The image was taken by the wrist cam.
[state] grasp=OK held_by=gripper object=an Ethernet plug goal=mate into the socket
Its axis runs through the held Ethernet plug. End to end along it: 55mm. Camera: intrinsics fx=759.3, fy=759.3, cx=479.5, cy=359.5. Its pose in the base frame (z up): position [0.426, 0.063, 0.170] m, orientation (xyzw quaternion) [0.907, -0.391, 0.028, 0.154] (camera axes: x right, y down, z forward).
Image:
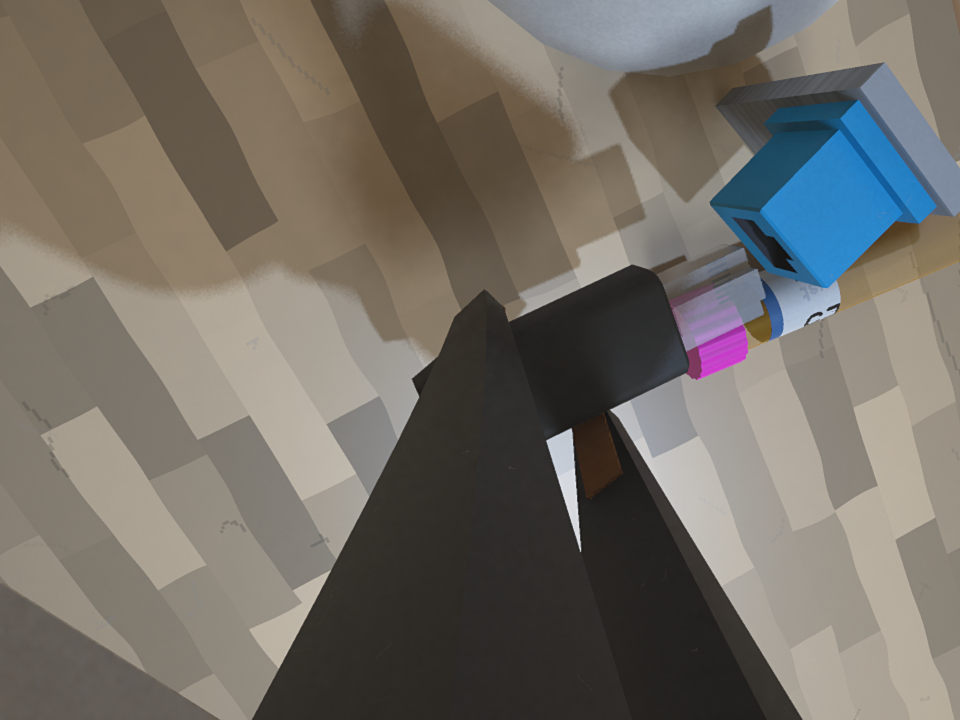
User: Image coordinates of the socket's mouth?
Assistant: (764, 244)
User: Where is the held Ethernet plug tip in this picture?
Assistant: (744, 277)
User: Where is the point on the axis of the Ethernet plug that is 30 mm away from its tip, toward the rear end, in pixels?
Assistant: (578, 356)
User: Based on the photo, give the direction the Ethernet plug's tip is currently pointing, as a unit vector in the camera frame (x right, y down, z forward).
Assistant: [0.90, -0.42, 0.07]
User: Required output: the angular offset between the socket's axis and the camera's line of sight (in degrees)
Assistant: 74°
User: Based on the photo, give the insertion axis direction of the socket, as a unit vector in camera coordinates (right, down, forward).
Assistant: [0.69, -0.72, -0.07]
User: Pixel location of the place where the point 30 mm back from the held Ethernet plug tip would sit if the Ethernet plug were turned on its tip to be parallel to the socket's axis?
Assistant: (613, 410)
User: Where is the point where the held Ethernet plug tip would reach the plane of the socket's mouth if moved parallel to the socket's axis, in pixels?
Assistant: (769, 252)
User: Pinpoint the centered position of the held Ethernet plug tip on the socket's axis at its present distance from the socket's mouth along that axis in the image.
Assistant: (738, 270)
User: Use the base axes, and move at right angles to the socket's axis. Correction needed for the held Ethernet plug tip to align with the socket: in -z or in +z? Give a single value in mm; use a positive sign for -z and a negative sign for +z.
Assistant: -0.5
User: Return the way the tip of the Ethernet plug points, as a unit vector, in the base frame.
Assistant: [0.92, -0.38, -0.03]
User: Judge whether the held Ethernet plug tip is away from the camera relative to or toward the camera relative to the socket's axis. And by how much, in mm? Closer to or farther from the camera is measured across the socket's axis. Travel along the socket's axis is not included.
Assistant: Away, 1.3 mm
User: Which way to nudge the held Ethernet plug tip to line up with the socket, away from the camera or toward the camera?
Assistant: Toward
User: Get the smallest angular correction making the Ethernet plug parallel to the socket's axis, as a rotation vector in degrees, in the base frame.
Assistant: [0, -2, 22]
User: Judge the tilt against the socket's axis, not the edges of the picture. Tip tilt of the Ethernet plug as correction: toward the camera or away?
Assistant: As correction, the tip should be tilted 12° toward the camera.
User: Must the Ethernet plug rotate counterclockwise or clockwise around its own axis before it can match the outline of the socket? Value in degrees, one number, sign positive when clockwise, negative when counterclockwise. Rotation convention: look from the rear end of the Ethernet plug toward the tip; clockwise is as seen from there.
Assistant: 0
